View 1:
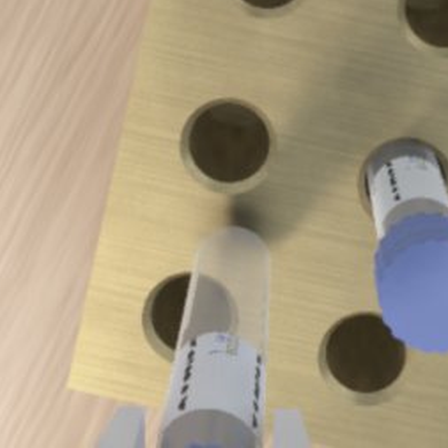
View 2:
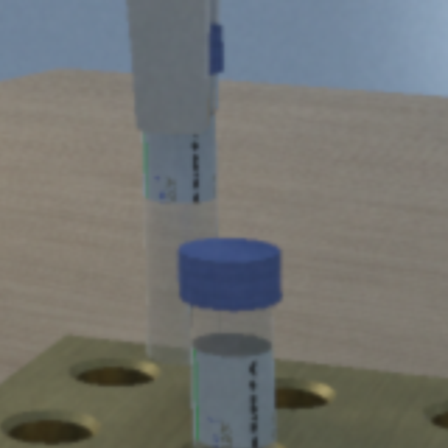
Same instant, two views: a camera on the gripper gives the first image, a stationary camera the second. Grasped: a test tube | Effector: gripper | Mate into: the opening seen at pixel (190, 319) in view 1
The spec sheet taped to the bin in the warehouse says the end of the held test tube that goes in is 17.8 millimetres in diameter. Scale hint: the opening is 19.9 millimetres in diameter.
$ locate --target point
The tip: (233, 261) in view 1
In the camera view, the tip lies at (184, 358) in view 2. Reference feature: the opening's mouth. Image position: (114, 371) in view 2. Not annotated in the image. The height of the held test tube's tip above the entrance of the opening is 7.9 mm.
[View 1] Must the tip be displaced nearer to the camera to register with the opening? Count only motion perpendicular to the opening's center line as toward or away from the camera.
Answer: no
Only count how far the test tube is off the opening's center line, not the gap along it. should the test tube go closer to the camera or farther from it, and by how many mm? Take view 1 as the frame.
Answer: farther from the camera, 20.4 mm
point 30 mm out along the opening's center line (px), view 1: (173, 406)
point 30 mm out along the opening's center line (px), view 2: (110, 257)
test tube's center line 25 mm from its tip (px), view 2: (181, 259)
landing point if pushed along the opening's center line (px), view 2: (185, 389)
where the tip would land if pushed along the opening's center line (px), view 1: (235, 244)
